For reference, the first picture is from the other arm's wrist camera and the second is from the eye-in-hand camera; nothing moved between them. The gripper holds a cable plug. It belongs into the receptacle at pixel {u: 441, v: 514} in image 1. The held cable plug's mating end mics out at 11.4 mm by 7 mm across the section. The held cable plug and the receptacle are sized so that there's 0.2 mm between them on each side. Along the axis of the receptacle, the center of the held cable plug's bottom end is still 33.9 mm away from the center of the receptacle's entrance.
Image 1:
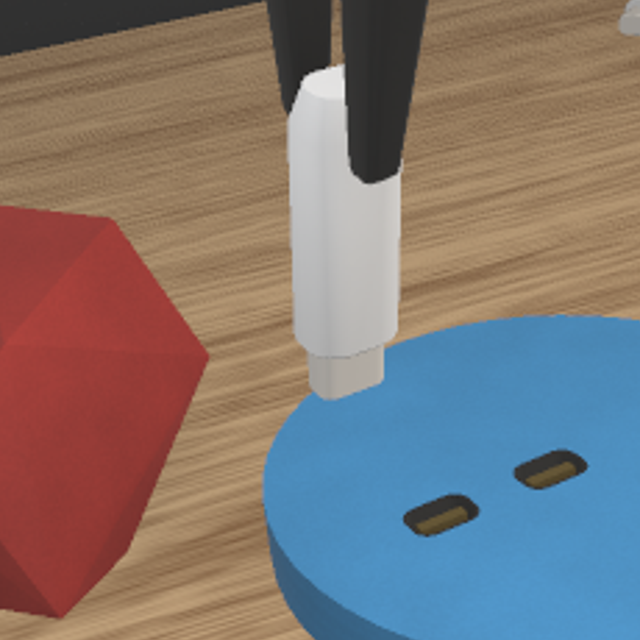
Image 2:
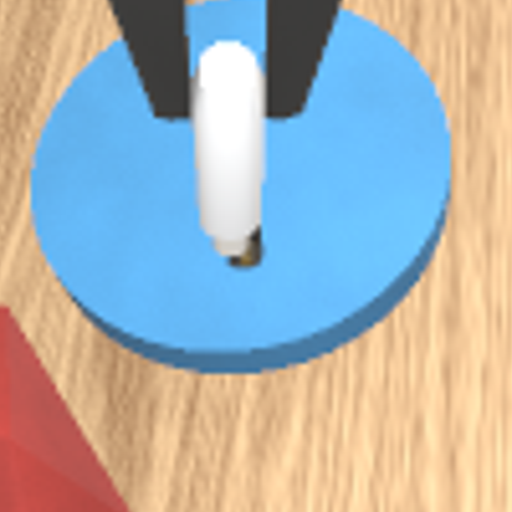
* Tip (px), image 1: (346,380)
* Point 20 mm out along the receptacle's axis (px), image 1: (434,416)
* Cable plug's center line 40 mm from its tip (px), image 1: (344,152)
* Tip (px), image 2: (230,231)
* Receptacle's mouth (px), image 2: (244,244)
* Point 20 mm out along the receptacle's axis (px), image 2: (231,200)
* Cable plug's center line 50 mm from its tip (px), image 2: (227,72)
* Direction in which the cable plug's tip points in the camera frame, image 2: [0.03, 0.50, 0.87]
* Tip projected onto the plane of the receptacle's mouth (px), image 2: (254,305)
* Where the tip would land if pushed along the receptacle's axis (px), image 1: (364,554)
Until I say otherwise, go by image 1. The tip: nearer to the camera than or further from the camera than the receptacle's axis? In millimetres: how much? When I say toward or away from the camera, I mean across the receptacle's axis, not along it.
Nearer, 9.3 mm
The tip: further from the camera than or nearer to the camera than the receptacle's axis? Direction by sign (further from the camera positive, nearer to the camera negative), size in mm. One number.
-9.3
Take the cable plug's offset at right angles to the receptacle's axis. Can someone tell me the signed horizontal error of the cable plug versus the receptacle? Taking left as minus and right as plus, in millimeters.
-13.4 mm
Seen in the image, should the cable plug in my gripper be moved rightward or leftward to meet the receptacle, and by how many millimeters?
Rightward, 13.4 mm
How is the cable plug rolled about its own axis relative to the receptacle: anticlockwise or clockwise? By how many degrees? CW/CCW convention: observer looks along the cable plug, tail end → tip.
0 degrees
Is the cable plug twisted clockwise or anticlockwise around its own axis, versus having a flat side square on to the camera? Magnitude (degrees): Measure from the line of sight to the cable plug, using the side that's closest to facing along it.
Anticlockwise, 30 degrees
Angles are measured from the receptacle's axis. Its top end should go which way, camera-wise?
Away from the camera.
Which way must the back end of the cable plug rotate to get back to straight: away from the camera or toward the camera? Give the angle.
Away from the camera, 7°
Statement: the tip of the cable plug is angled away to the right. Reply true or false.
false
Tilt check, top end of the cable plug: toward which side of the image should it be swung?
Left
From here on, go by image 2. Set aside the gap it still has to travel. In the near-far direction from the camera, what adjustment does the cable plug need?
Move it farther from the camera.
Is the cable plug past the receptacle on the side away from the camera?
No
